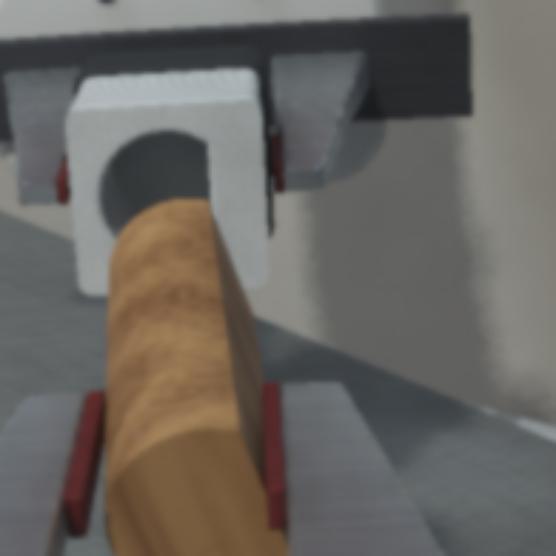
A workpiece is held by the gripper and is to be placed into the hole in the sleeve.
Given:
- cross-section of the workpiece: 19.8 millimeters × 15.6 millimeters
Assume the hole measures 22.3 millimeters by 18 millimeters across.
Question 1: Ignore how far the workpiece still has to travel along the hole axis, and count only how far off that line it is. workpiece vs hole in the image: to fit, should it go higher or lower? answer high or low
low

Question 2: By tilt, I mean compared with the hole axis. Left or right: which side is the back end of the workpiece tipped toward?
Right

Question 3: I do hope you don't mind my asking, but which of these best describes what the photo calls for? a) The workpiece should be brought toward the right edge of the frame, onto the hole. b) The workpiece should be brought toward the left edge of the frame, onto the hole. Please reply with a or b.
b

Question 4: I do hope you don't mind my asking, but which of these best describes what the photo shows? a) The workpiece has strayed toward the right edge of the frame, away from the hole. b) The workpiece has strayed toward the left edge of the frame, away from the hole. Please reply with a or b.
a

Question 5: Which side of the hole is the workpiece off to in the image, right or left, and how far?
Right, 5 mm

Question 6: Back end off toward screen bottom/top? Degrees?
Toward screen bottom, 6.7°

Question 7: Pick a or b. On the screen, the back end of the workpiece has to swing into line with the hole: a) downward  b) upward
b

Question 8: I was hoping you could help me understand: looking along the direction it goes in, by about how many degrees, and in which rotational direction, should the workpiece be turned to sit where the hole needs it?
16.9° clockwise

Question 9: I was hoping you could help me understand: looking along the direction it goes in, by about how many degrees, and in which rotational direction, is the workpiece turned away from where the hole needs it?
16.9° counterclockwise
